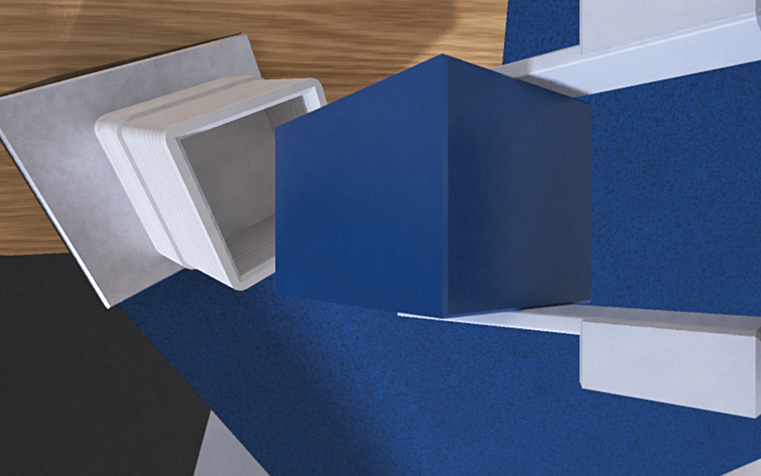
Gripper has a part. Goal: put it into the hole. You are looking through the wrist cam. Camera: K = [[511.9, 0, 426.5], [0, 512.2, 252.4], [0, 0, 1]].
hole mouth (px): (278, 183)
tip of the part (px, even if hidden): (346, 215)
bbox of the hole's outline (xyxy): [182, 92, 349, 277]
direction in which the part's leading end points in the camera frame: [-0.65, 0.00, 0.76]
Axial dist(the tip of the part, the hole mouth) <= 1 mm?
no
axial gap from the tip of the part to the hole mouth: 56.4 mm
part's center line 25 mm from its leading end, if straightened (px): (393, 227)
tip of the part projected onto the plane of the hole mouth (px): (265, 194)
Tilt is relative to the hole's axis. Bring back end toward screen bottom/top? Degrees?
Toward screen bottom, 11°
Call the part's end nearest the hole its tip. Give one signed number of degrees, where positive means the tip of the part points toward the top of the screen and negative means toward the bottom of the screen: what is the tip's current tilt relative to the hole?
-11
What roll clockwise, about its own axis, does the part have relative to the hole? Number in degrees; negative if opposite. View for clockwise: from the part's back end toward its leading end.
28
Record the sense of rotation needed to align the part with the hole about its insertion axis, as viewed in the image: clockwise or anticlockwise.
anticlockwise
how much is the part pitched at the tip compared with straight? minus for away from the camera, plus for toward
-9°
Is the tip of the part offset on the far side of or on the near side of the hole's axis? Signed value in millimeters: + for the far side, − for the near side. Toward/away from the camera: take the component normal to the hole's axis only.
-4.6
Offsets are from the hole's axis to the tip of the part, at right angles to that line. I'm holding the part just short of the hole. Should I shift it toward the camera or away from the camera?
I should shift it away from the camera.
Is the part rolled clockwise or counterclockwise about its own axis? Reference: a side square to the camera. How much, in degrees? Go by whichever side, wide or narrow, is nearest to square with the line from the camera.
8° clockwise
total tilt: 14°
